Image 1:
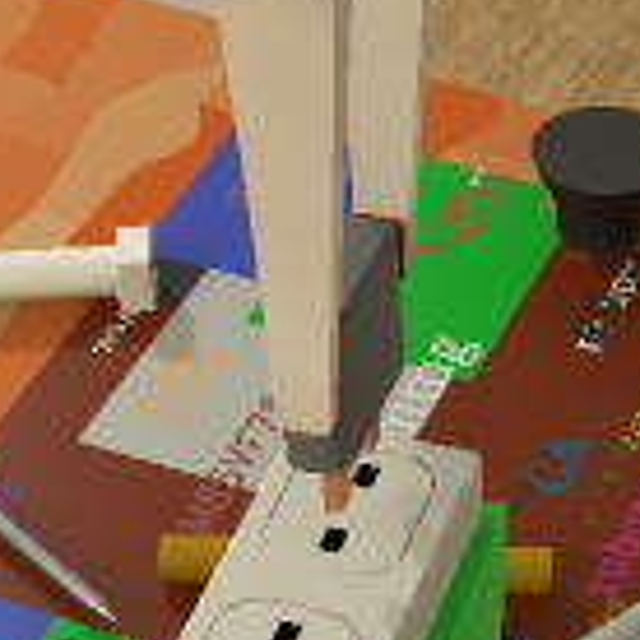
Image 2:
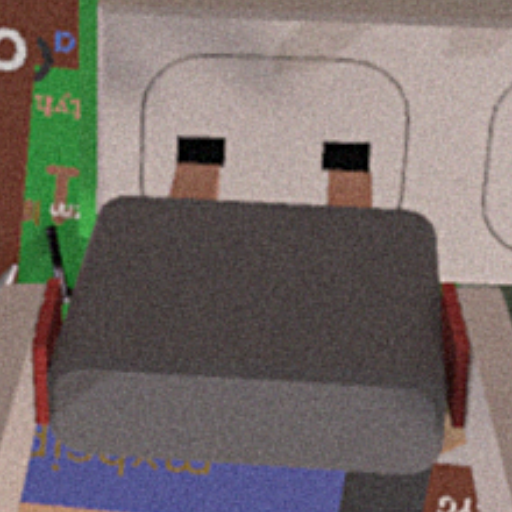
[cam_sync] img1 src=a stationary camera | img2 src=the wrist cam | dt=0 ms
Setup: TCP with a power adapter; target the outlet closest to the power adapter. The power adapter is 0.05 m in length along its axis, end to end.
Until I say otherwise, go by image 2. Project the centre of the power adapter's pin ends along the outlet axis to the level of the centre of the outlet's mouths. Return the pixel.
(273, 148)

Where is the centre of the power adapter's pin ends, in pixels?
(274, 178)

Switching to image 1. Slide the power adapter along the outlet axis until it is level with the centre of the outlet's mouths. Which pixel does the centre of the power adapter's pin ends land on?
(354, 508)

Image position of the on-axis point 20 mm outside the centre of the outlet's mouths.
(348, 438)

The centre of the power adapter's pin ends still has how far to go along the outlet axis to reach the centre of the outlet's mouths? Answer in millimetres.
9.8 mm

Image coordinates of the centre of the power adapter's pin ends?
(353, 475)

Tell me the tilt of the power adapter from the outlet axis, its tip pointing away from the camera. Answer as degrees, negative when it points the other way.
-6

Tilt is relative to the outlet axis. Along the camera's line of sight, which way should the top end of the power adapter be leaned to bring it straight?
Toward the camera

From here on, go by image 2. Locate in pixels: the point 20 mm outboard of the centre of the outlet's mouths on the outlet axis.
(274, 219)

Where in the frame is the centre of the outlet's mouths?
(273, 154)

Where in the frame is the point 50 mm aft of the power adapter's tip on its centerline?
(243, 419)

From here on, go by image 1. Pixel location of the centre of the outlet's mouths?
(349, 507)

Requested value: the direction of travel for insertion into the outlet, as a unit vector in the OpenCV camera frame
[0.04, 0.63, 0.77]

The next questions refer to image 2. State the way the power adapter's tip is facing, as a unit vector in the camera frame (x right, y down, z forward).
[0.08, -0.42, 0.90]

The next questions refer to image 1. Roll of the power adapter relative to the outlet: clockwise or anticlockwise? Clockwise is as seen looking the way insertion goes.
anticlockwise

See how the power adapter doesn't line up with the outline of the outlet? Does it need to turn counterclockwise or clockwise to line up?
clockwise

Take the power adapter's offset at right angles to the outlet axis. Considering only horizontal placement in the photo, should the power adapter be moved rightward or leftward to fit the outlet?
It should be moved leftward.

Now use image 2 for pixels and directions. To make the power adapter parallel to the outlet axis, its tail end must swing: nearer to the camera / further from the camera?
nearer
